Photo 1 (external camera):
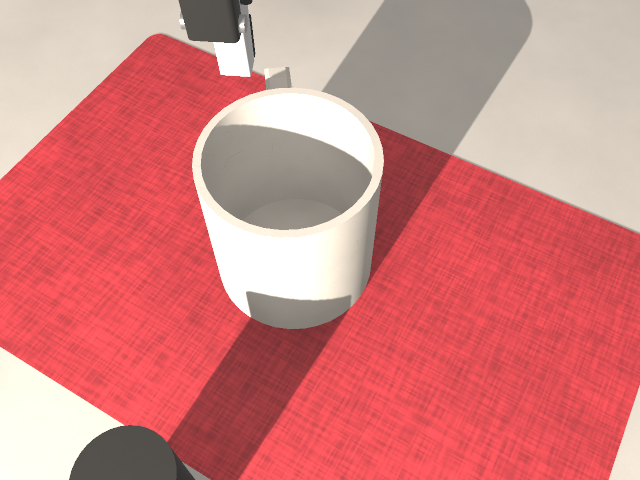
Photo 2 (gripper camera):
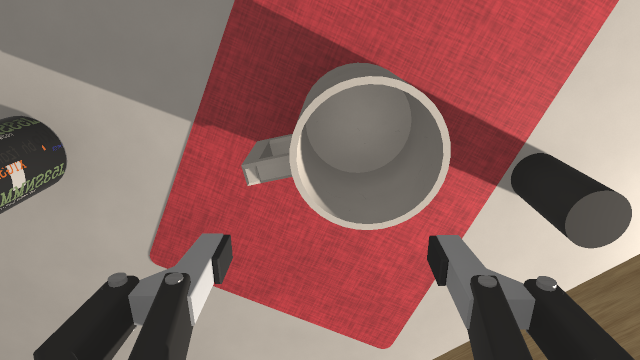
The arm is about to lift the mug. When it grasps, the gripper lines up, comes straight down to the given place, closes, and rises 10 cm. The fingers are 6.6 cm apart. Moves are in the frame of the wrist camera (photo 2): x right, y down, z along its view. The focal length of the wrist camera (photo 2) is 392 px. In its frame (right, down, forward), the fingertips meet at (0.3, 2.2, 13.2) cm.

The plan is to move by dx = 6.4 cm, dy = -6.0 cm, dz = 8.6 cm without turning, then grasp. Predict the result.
It's held firmly, and lifts cleanly.
